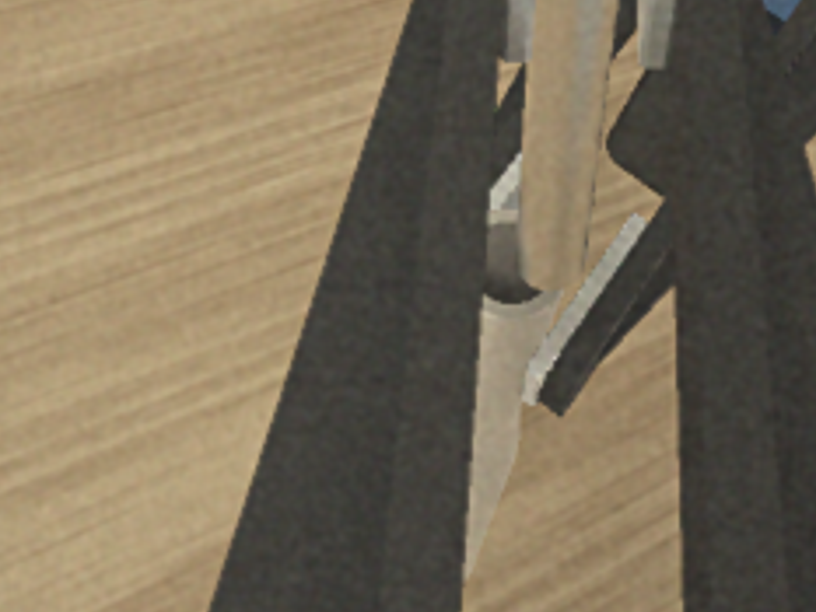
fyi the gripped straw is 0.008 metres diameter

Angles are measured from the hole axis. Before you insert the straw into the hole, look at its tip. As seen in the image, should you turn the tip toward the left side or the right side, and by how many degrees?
The left side, 7 degrees

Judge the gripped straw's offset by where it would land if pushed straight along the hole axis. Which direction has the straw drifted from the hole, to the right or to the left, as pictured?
It has drifted to the right.

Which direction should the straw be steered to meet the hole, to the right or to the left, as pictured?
It should be steered to the left.

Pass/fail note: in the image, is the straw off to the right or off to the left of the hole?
Off to the right

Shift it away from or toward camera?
Away

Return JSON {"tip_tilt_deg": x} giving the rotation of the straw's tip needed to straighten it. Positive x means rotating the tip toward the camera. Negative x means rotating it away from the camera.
{"tip_tilt_deg": 4}
